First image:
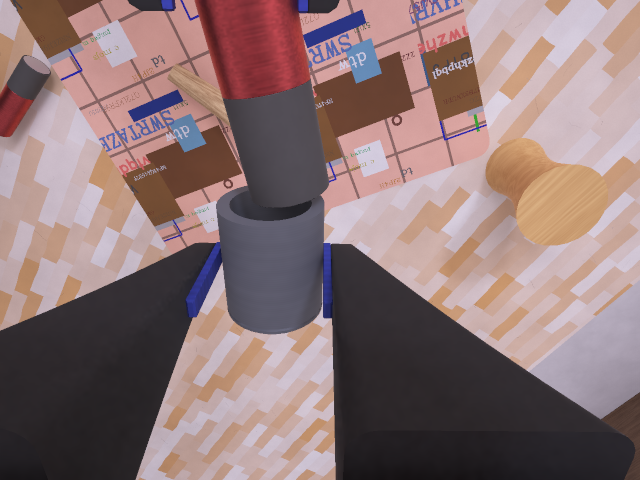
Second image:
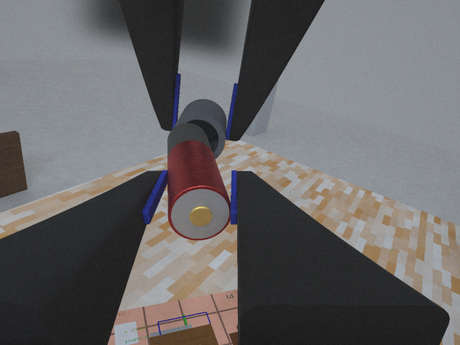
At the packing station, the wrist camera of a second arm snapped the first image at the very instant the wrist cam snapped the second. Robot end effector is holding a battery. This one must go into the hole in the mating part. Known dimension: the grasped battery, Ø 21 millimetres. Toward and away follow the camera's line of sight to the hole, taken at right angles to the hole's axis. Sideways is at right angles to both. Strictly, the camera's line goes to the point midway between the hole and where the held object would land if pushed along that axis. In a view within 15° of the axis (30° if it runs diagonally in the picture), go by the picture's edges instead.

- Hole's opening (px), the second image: (198, 139)
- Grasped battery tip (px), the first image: (290, 190)
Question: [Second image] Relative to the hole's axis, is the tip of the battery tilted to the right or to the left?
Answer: Left
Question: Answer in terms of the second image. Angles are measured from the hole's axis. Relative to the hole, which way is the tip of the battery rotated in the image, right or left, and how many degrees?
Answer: Left, 10 degrees
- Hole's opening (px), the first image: (270, 202)
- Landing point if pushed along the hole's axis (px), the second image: (188, 140)
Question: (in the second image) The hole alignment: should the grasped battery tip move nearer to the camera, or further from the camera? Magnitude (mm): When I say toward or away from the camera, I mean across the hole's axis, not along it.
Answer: Nearer, 2.3 mm
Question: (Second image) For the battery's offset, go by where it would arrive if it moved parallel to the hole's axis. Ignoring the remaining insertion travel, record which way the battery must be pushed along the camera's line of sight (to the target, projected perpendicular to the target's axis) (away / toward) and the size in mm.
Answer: Toward, 2.3 mm
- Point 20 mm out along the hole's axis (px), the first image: (267, 126)
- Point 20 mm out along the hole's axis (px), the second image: (193, 153)
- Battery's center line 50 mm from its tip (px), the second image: (195, 186)
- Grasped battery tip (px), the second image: (187, 142)
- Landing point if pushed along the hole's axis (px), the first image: (290, 201)
